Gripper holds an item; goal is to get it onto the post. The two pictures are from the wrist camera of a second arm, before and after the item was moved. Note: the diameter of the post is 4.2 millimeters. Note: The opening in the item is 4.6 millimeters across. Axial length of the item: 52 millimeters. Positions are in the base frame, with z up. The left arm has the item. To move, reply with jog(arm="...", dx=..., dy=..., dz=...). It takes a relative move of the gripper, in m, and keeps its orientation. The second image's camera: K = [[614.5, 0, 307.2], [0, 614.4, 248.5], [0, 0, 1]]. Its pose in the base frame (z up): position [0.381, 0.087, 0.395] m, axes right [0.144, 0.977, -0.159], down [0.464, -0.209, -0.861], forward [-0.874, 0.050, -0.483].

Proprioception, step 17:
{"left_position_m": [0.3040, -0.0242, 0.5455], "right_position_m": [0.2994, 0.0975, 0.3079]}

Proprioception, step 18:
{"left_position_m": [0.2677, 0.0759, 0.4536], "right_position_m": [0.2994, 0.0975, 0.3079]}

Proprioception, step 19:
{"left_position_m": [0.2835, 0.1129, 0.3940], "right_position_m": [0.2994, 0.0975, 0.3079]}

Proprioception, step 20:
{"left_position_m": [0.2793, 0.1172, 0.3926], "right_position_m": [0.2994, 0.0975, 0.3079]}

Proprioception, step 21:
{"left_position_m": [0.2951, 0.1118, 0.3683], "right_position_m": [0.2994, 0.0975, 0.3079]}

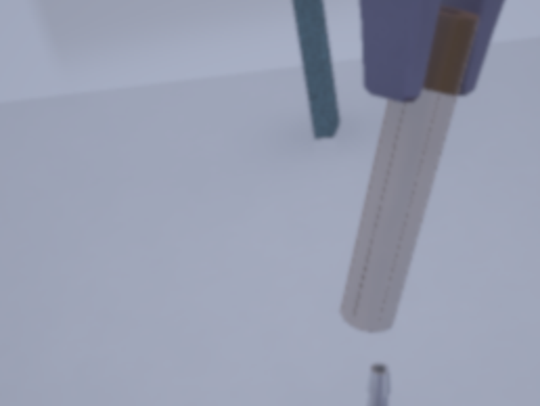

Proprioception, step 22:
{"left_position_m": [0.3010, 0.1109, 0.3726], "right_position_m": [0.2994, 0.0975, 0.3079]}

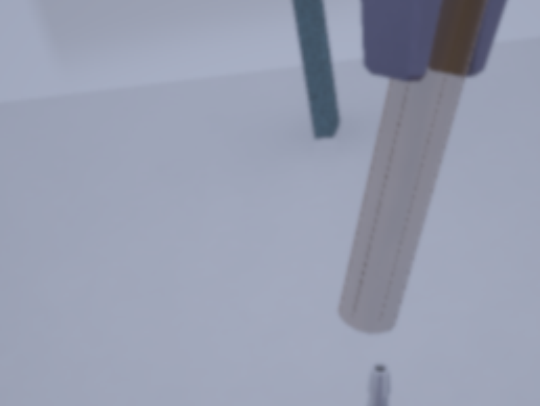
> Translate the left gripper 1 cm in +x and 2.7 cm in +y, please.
jog(arm="left", dx=0.0100, dy=0.0270, dz=0.0000)

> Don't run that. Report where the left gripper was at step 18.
[0.2677, 0.0759, 0.4536]
